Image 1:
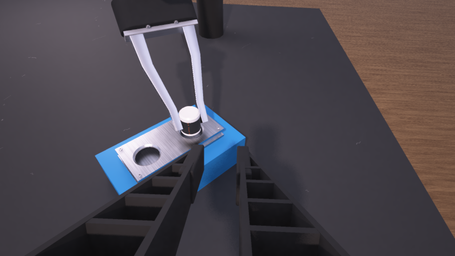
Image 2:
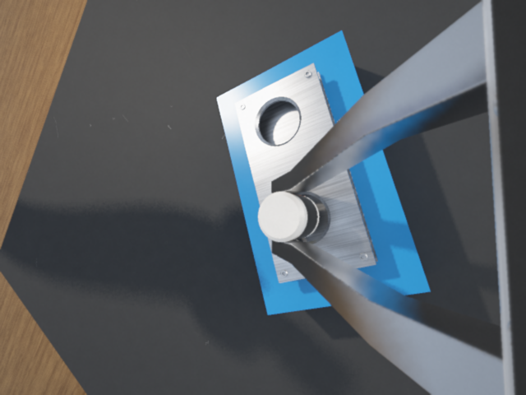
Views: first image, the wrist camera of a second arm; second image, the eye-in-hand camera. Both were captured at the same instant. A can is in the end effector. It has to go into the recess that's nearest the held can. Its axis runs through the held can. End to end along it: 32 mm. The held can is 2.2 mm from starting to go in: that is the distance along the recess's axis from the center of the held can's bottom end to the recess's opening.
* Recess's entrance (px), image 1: (191, 129)
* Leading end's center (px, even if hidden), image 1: (191, 129)
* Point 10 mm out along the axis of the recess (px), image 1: (190, 124)
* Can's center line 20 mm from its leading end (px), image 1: (189, 118)
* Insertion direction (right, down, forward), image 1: [-0.03, 0.70, 0.71]
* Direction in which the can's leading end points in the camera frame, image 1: [-0.03, 0.70, 0.71]
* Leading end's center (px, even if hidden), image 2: (298, 216)
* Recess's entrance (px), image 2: (303, 218)
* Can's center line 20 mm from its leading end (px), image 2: (287, 216)
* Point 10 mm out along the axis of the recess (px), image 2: (298, 218)
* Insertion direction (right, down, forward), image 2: [0.43, 0.06, 0.90]
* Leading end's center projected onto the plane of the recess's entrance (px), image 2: (300, 216)
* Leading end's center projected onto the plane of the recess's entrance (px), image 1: (191, 130)
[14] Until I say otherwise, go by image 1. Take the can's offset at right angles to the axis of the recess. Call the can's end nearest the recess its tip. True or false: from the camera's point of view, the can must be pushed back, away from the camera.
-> True
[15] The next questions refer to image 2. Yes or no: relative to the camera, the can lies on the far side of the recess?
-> Yes
